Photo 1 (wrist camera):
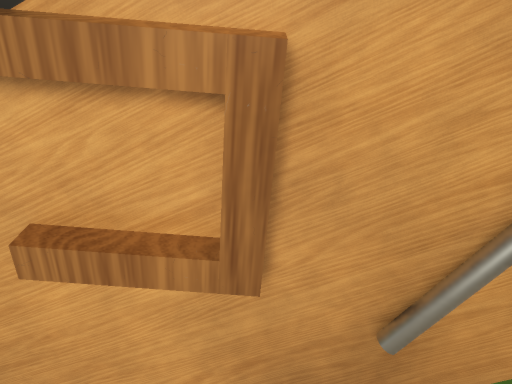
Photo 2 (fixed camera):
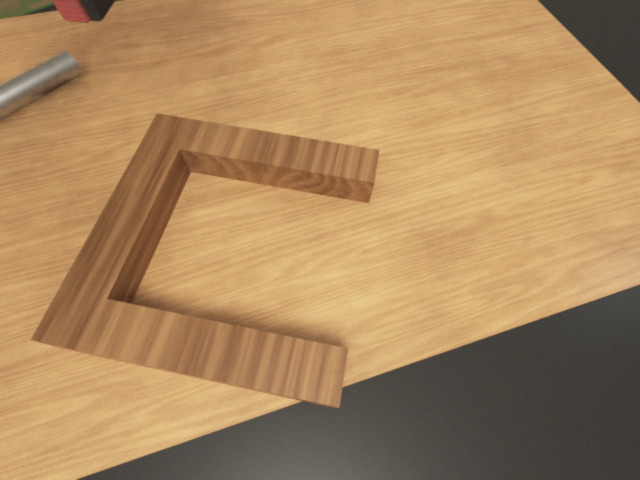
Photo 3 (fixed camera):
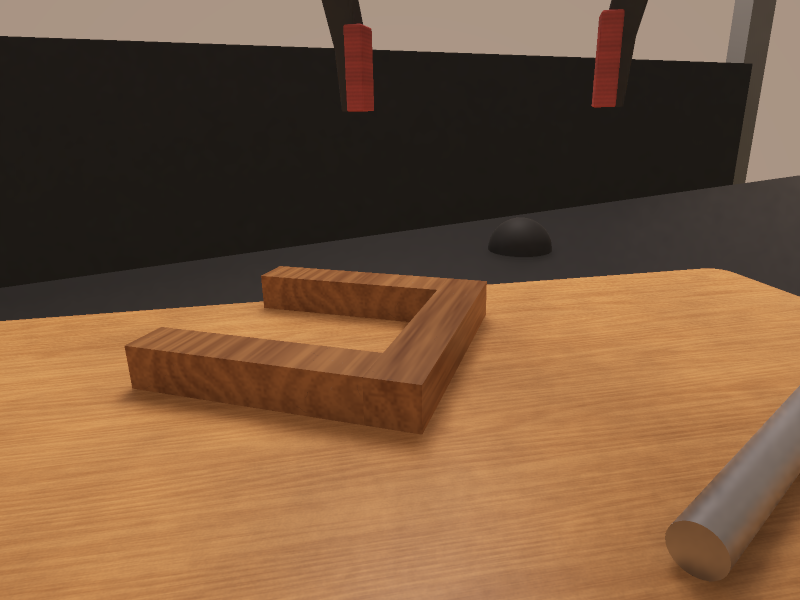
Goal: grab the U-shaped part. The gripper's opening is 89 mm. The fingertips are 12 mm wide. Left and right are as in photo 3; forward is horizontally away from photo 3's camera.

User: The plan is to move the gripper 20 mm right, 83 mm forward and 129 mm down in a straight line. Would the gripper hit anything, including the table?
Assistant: Yes.
